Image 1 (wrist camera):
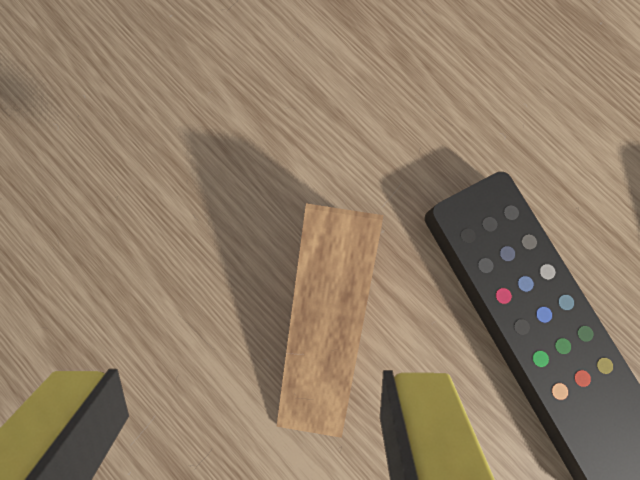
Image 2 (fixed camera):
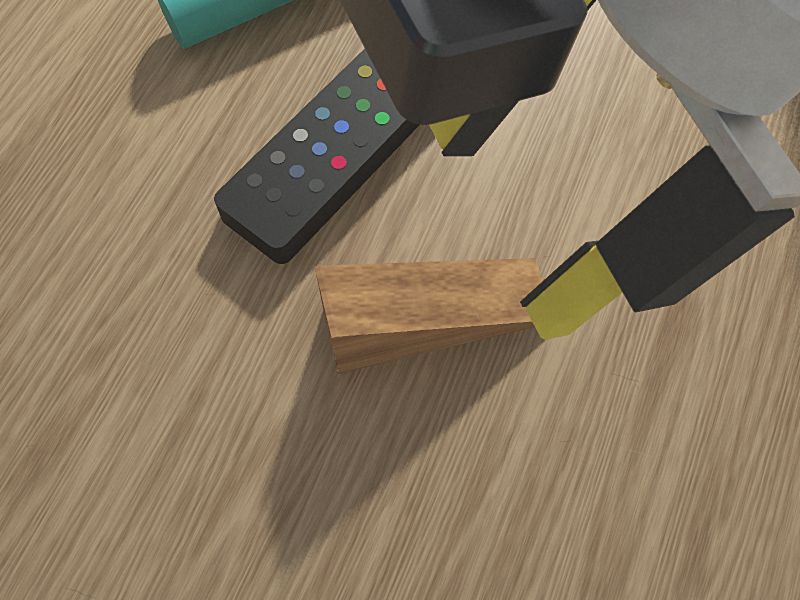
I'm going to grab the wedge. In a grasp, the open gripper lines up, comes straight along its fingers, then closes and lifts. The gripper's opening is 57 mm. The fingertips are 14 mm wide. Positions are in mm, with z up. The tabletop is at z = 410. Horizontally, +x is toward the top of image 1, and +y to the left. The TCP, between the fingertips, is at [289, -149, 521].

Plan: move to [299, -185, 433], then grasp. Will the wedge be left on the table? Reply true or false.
true
